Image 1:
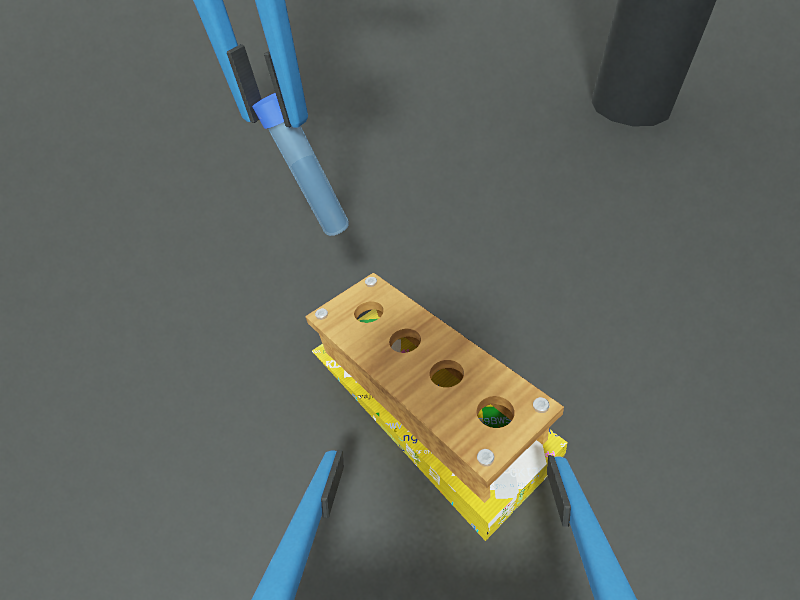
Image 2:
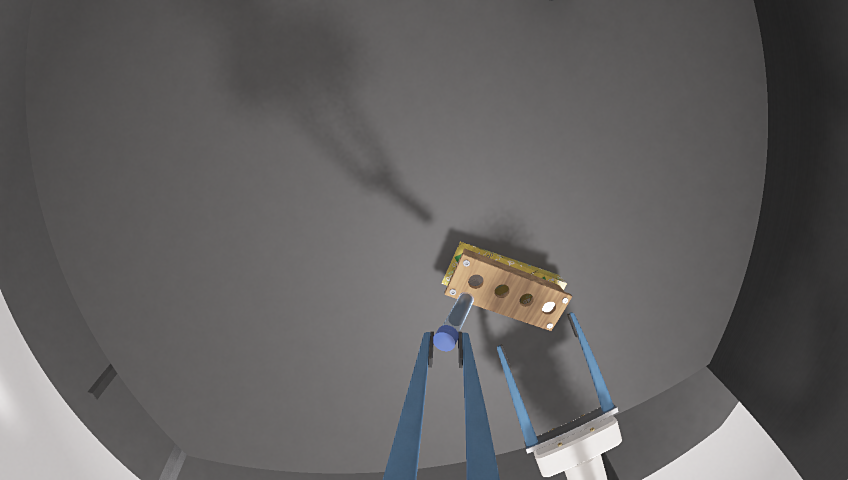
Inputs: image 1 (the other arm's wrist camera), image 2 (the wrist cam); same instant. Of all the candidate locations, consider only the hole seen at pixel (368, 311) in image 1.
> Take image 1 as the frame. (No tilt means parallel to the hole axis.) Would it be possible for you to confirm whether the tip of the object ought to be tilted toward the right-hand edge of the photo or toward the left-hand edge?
It ought to be tilted toward the left-hand edge.
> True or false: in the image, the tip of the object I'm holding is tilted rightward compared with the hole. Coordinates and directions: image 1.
True
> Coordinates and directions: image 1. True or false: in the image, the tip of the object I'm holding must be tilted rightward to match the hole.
False
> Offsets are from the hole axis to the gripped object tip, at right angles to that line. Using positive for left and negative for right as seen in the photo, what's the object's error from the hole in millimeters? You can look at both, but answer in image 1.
+4 mm
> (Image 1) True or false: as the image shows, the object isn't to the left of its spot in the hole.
False
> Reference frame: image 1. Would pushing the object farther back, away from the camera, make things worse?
Yes
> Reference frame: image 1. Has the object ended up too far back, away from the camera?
Yes
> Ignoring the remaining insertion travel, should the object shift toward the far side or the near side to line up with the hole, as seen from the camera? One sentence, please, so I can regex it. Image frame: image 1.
It should shift toward the near side.
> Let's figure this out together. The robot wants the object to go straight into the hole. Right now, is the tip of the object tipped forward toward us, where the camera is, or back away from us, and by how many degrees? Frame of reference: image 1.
Forward toward us, 11 degrees.
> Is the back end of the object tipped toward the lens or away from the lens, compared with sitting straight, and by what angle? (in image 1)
Away from the lens, 11°
